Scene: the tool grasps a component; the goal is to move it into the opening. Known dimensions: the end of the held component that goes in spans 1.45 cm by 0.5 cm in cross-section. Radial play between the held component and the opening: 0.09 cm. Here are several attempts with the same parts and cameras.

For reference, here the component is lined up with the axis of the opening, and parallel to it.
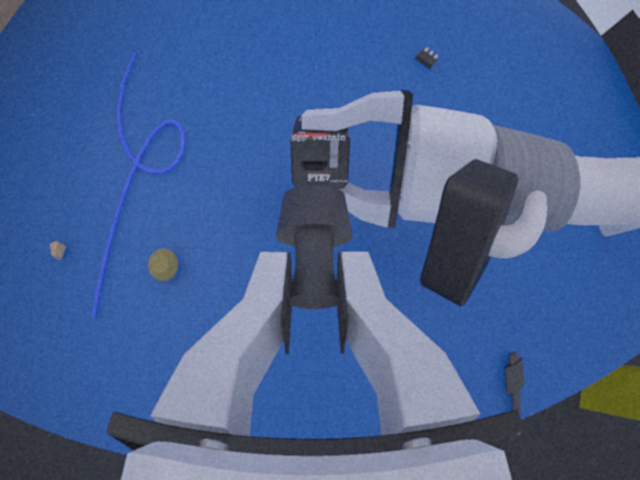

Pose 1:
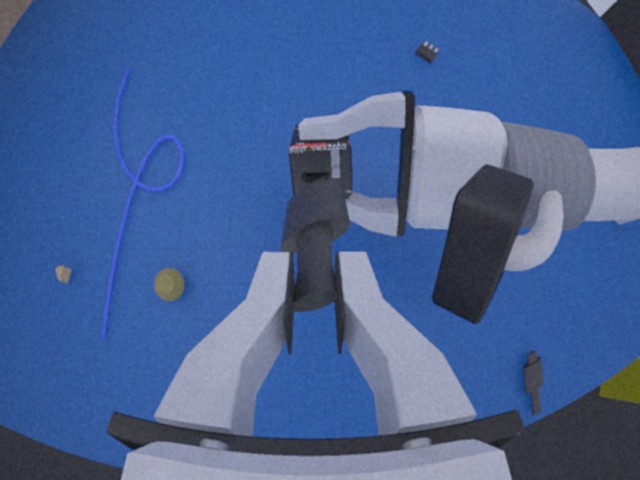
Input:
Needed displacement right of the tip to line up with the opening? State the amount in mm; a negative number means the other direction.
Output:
0.8

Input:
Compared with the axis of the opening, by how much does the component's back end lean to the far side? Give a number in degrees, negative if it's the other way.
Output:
0

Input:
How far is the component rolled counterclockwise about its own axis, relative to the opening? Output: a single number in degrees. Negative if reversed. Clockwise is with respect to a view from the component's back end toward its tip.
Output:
24

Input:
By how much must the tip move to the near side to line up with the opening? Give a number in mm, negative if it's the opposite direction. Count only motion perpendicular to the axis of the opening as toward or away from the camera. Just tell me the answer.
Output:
-2.7
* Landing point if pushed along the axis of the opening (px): [314, 173]

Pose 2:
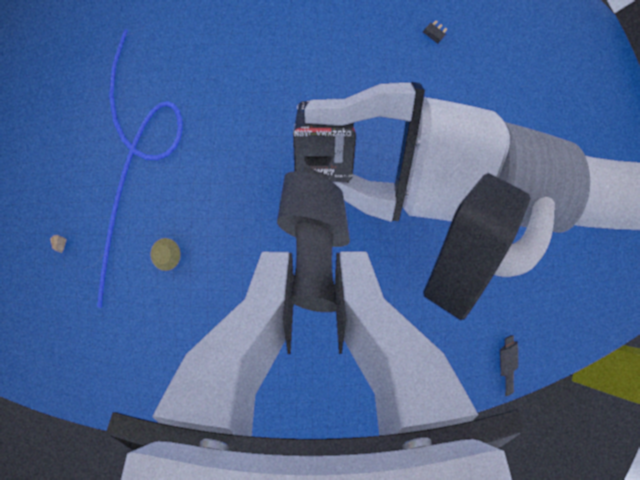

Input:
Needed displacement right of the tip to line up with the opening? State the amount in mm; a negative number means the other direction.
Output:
2.1

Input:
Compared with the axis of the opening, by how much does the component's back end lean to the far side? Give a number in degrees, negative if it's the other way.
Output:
-2

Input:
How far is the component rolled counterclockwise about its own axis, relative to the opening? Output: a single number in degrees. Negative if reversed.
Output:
-22

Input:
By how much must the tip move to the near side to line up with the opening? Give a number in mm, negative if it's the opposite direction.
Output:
-4.6
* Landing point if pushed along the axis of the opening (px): [314, 154]

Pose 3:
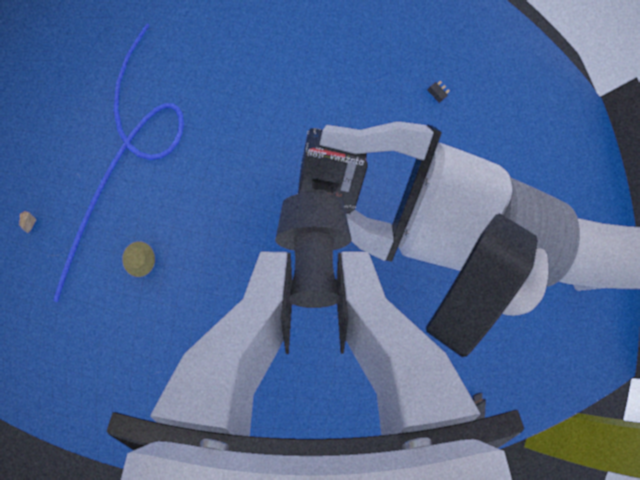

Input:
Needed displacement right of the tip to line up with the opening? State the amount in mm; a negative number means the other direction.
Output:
6.8

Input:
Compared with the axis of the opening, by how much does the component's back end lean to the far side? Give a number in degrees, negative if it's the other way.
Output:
-2

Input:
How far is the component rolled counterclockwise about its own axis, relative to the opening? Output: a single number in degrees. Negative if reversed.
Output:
11

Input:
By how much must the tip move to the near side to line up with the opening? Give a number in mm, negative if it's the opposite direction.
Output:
-1.0
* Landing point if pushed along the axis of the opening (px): [312, 185]

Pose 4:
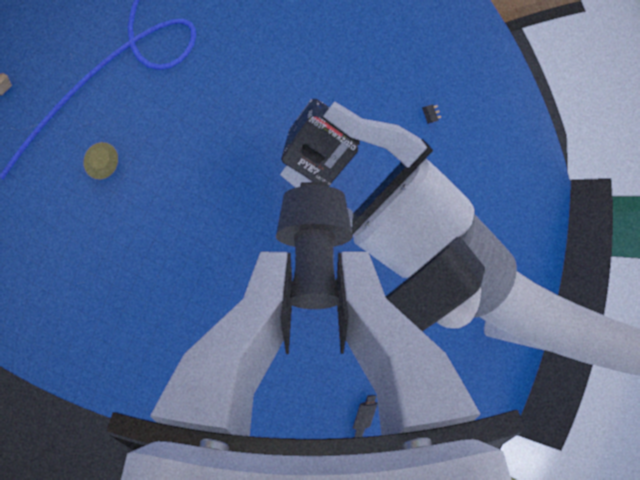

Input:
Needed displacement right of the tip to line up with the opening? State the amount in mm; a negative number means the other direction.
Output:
-1.7

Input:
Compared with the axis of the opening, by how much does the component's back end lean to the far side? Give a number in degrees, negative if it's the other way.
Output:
-3

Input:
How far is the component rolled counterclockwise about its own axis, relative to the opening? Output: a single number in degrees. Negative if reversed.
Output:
35

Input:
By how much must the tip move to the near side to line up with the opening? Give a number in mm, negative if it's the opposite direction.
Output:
6.8
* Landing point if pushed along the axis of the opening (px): [314, 165]

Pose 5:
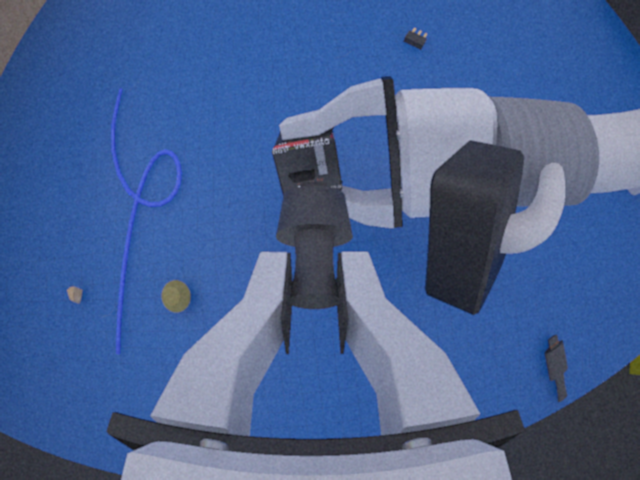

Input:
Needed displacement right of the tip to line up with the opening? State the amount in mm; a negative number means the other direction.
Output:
-6.5

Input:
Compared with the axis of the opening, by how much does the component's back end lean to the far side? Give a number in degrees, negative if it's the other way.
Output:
0

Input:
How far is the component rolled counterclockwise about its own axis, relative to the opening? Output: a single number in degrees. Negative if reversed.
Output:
-10

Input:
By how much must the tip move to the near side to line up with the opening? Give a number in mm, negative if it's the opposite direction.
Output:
-0.7
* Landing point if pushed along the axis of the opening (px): [314, 176]

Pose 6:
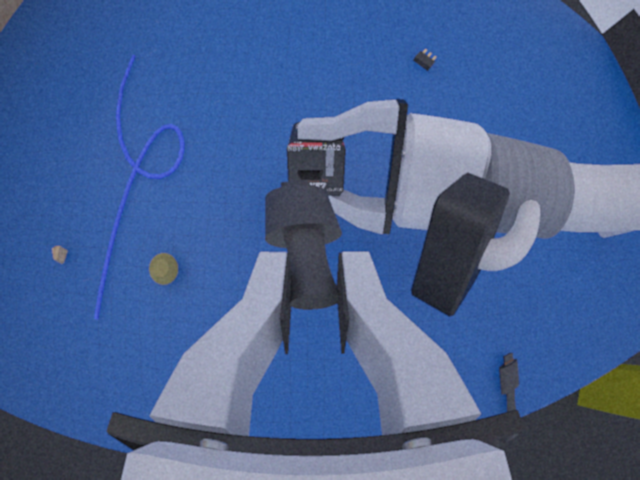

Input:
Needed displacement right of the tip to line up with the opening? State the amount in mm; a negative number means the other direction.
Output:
8.5

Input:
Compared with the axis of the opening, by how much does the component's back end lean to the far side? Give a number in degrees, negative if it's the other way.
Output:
-1

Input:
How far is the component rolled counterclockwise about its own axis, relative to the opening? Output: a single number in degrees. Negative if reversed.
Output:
0

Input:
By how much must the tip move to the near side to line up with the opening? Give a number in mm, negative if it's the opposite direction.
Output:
-6.6
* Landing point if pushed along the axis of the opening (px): [297, 164]

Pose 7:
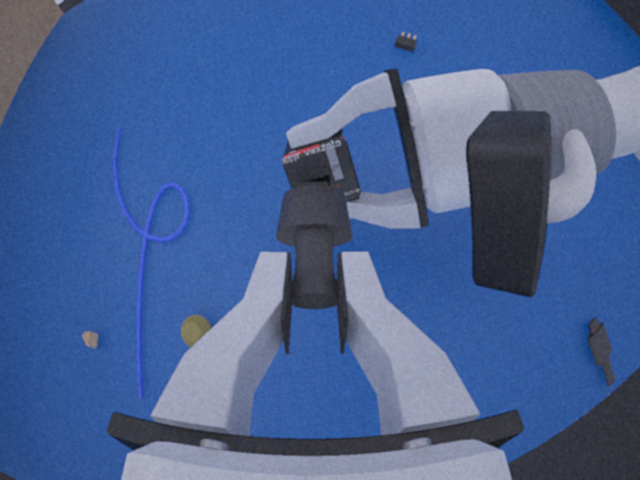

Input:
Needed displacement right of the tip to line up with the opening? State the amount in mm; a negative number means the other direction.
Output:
1.9

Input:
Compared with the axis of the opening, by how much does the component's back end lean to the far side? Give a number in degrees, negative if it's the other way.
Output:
6

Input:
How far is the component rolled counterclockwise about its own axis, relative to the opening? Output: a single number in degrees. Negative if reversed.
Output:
-18

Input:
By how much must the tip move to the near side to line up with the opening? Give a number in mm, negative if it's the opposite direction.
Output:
-0.2
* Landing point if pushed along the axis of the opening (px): [314, 184]
